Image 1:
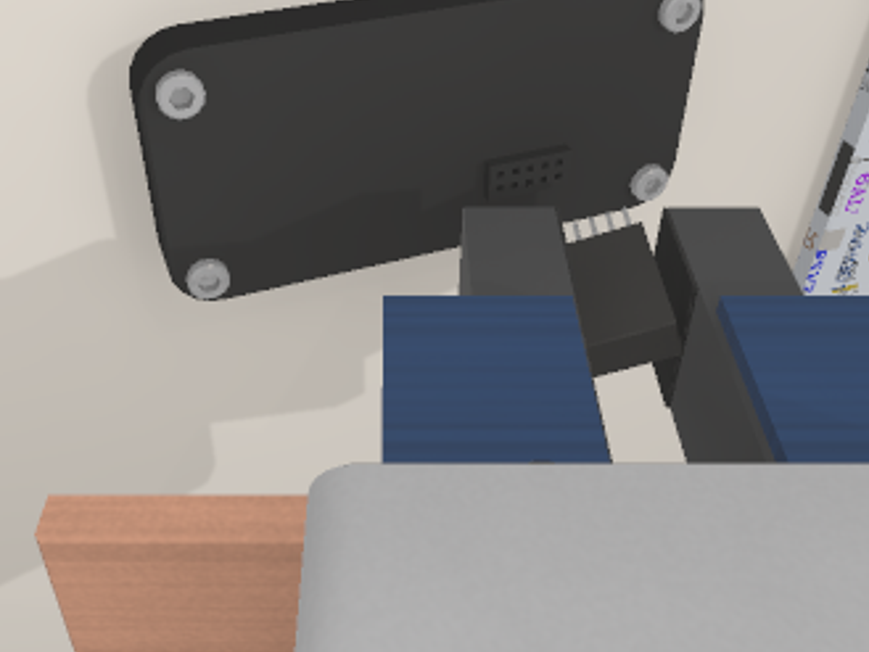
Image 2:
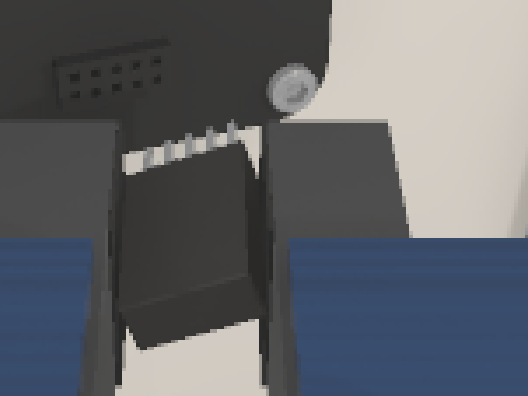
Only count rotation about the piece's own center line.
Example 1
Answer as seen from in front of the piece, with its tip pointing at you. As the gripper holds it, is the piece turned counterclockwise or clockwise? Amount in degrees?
Clockwise, 20.4°
